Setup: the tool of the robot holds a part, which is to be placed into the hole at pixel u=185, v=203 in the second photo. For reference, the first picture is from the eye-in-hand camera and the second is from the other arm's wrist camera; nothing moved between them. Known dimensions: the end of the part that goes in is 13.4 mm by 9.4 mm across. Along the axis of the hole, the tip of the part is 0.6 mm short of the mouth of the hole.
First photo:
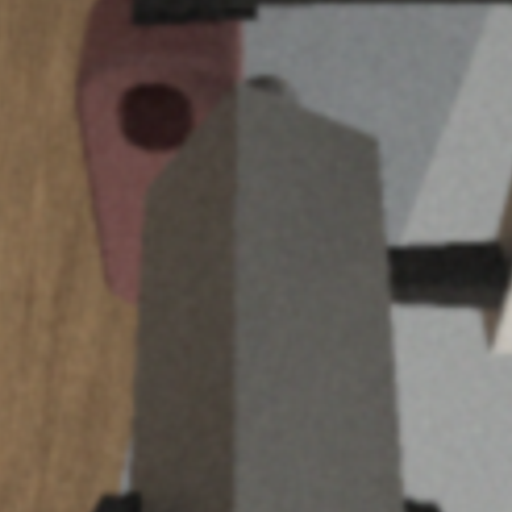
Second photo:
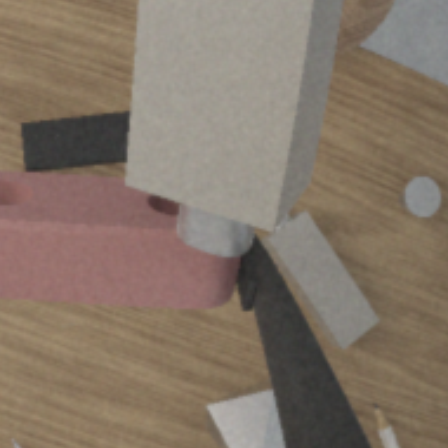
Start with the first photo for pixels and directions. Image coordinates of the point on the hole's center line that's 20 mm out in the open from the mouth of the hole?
(144, 228)
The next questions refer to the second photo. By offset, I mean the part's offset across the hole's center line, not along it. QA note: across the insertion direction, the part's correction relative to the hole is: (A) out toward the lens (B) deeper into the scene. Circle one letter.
B
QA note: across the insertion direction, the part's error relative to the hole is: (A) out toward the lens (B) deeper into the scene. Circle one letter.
A
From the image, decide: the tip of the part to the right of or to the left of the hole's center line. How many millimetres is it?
6.1 mm right
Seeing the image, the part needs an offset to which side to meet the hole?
The left
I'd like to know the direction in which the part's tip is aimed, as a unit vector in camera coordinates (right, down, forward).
[-0.05, 0.87, 0.48]
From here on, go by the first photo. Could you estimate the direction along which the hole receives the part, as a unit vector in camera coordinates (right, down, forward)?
[0.00, -0.91, 0.41]
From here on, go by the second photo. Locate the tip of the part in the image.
(213, 239)
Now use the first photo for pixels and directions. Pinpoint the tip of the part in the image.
(258, 105)
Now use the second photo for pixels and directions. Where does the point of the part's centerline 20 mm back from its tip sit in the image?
(229, 132)
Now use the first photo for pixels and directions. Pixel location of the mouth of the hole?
(155, 118)
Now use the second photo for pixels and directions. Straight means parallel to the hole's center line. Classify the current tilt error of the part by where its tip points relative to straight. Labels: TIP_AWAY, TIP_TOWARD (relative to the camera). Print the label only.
TIP_AWAY
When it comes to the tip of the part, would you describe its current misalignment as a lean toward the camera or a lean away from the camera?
Away
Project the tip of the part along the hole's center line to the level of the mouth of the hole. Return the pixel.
(213, 242)
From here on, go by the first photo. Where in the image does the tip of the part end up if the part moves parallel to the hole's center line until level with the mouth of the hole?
(258, 102)
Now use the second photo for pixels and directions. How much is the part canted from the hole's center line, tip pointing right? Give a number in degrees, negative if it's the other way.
0
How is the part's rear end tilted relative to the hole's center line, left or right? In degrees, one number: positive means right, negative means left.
0
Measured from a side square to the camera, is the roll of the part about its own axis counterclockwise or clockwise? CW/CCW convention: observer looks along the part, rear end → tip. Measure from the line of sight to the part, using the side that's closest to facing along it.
Clockwise
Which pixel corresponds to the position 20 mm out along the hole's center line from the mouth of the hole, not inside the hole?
(197, 104)
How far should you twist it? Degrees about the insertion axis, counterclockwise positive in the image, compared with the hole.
+31
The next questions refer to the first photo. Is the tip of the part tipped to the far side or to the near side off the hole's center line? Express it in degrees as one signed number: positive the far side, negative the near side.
0
